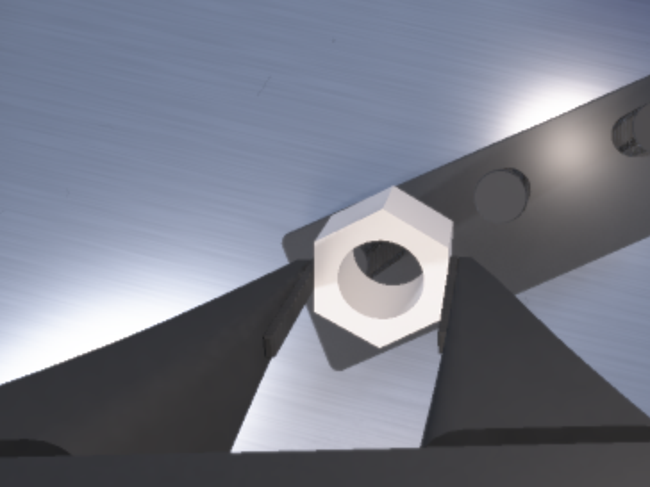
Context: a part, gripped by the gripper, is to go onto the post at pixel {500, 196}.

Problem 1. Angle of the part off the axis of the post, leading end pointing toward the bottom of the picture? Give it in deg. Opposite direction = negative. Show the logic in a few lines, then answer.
Leading end at [392, 250]
10 mm back along its center line: [384, 271]
If it were straight, that would be at [380, 256]
The difference has a component of 15.1 px toward the bottom of the picture
At about 5.06 px/mm, that's 15.1 / 5.06 = 3.0 mm
Its rear end leans asin(3.0 / 10) = 17° that way, so its leading end points toward the top of the picture
Answer: -17
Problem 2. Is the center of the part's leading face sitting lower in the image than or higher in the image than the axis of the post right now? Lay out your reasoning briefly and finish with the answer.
Leading end at [392, 250], post at [500, 196]
Gap along the axis ≈ 43.4 mm
Pushed straight on, it lands at [427, 229]
Its miss has a component of 32.8 px toward the bottom of the picture
Scale that way ≈ 3.54 px/mm
Offset = 32.8 / 3.54 = 9.3 mm
Answer: Lower
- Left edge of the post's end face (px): [475, 196]
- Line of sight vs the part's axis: 26°
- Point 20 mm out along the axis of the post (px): [495, 200]
